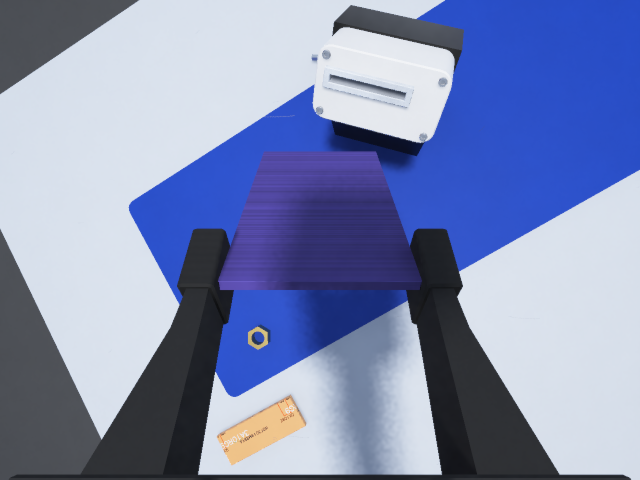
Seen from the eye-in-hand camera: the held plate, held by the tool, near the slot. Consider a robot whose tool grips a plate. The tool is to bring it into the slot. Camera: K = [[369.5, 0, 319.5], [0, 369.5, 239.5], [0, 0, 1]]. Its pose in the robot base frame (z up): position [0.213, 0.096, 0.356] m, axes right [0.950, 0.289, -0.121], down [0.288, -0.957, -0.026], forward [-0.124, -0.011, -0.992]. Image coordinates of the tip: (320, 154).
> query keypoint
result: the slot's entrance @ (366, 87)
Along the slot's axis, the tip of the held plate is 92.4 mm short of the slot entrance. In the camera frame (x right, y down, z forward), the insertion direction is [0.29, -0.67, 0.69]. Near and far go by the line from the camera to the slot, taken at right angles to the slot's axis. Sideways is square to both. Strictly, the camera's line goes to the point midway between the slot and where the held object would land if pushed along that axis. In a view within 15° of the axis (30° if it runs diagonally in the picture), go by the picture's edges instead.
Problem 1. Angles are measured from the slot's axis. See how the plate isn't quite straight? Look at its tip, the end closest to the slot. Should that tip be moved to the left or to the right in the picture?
Right
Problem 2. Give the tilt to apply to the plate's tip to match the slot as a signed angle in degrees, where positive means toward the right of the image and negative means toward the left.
+11°
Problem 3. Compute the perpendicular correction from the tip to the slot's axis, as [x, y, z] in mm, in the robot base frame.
[1.3, -6.2, -6.3]
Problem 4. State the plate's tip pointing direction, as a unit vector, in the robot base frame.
[-0.26, 0.52, -0.81]
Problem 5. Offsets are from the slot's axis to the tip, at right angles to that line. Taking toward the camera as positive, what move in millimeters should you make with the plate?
-8.0 mm
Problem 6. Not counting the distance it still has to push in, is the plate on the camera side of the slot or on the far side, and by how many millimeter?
On the camera side, 8.0 mm.
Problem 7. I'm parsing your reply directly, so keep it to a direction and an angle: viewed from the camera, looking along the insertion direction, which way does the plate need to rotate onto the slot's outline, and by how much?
clockwise 9°
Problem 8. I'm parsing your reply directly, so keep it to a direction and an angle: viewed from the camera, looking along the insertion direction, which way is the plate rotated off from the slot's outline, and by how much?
counterclockwise 9°
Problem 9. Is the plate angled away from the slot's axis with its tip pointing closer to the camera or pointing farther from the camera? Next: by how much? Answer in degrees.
17 degrees farther
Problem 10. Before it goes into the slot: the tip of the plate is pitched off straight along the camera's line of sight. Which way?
Away from the lens
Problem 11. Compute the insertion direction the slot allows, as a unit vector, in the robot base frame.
[0.00, 0.72, -0.70]
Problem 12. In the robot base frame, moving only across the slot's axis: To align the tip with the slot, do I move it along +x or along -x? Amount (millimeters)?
1.3 mm +x
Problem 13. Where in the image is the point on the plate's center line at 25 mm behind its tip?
(320, 181)
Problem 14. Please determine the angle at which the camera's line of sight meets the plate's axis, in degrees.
21
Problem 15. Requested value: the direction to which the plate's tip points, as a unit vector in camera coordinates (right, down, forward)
[0.00, -0.55, 0.83]
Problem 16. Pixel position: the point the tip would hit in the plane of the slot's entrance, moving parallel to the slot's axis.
(367, 71)
